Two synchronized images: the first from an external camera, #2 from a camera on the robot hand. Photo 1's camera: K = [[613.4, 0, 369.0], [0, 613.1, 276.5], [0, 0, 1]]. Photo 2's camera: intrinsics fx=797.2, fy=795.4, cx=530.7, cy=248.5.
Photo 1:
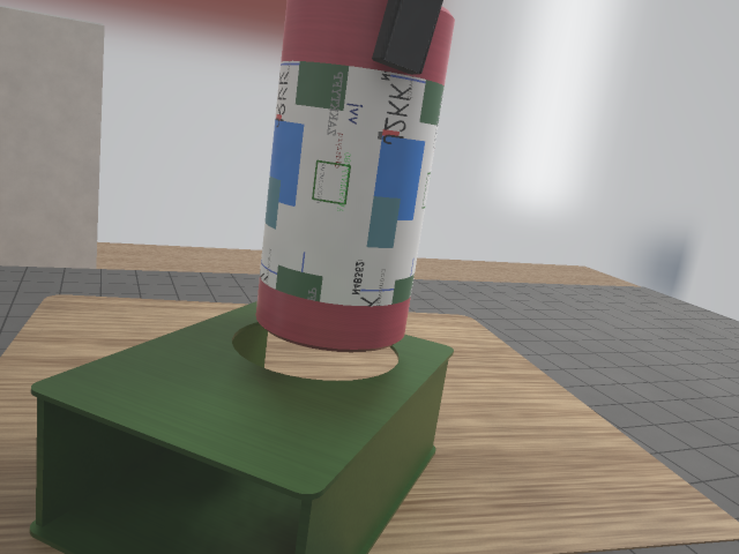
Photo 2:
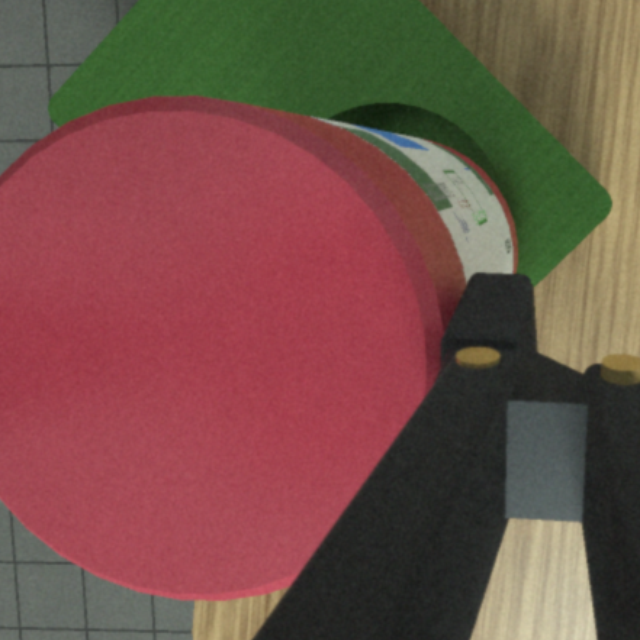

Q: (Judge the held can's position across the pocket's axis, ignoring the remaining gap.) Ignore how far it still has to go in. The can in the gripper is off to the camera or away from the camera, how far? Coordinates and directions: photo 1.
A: Away from the camera, 9 mm.
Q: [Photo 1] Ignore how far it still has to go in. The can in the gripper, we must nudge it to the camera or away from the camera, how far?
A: To the camera, 9 mm.
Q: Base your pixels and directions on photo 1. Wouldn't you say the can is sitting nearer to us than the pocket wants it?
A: No
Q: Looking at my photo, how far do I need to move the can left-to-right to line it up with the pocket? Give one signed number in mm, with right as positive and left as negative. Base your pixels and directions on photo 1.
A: -5 mm
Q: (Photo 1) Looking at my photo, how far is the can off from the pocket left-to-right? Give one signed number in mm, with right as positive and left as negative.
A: +5 mm
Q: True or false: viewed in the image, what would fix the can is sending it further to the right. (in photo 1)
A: False
